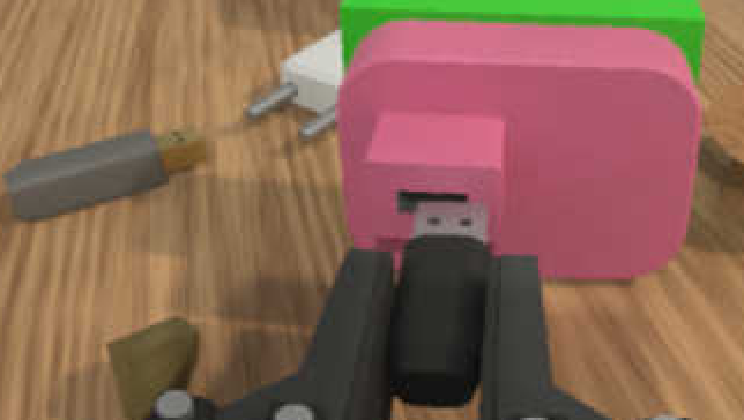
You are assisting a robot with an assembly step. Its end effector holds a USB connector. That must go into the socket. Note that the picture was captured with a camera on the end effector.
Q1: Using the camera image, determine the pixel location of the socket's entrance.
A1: [432, 203]
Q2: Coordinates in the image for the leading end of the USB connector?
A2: [453, 211]
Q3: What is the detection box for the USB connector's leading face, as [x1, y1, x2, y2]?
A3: [417, 200, 488, 222]
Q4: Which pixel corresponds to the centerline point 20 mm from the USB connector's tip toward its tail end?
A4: [444, 289]
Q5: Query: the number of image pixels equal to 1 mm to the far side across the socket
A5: 4.6
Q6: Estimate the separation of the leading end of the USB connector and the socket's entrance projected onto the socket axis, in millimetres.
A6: 1.7
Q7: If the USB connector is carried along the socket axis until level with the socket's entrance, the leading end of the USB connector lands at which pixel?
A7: [453, 206]
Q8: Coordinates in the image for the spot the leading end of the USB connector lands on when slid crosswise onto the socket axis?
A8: [431, 209]
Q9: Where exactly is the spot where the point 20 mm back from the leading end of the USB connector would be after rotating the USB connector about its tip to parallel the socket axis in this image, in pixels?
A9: [442, 287]
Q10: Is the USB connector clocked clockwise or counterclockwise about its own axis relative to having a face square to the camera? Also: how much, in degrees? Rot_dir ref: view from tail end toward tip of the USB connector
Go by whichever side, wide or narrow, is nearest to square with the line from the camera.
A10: 8° counterclockwise
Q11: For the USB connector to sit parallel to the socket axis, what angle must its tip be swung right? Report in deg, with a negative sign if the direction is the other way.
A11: +1
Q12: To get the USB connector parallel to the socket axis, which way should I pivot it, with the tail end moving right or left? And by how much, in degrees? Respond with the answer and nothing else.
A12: 1° left
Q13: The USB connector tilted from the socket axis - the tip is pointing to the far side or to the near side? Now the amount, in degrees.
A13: 1° to the near side
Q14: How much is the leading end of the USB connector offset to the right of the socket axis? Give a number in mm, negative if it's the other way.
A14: +3.8
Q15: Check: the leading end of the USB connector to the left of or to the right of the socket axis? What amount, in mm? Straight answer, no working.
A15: 3.8 mm right
